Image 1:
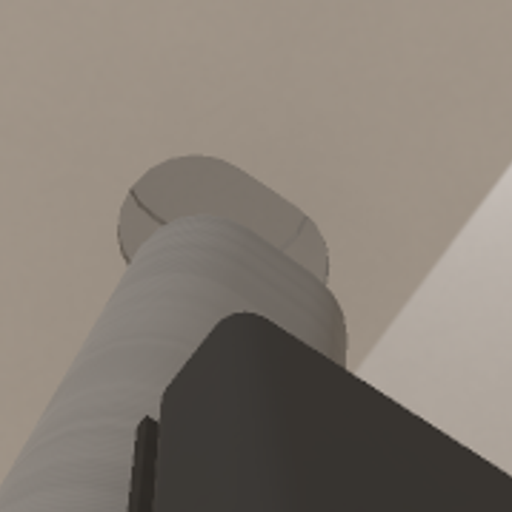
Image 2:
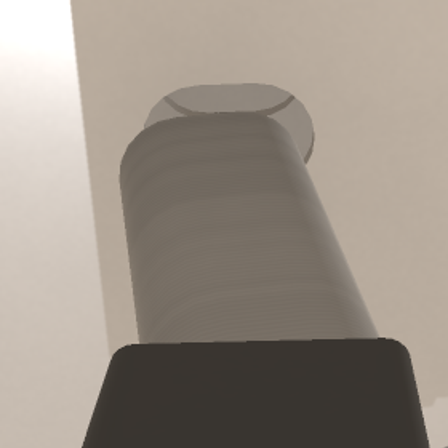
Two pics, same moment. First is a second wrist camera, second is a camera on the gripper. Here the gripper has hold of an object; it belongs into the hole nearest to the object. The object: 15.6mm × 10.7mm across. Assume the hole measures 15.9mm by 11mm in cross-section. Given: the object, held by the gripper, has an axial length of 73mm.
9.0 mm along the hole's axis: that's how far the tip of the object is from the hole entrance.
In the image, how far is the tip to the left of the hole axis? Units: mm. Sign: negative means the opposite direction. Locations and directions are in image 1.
-0.4

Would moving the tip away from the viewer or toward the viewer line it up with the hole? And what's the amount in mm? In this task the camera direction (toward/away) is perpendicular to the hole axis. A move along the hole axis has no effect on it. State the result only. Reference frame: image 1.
1.8 mm toward

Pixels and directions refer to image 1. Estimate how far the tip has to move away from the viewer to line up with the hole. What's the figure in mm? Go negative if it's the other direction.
-1.8

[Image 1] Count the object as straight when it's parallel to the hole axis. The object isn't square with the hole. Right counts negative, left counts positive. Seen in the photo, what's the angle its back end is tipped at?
6.0°

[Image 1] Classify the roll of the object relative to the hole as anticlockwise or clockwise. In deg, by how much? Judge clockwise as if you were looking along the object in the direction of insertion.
0.0°
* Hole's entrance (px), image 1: [223, 248]
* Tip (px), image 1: [235, 315]
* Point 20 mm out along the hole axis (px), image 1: [232, 349]
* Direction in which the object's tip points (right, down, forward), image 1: [0.08, -0.15, 0.99]
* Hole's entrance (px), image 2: [228, 139]
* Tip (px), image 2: [210, 171]
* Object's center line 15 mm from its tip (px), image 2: [233, 255]
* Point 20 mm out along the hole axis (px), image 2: [227, 244]
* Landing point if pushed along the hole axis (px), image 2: [212, 128]
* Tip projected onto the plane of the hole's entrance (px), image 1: [231, 272]

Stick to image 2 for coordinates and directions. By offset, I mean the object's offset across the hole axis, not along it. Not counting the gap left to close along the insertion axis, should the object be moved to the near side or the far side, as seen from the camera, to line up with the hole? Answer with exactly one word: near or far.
far

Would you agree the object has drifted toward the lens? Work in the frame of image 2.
Yes
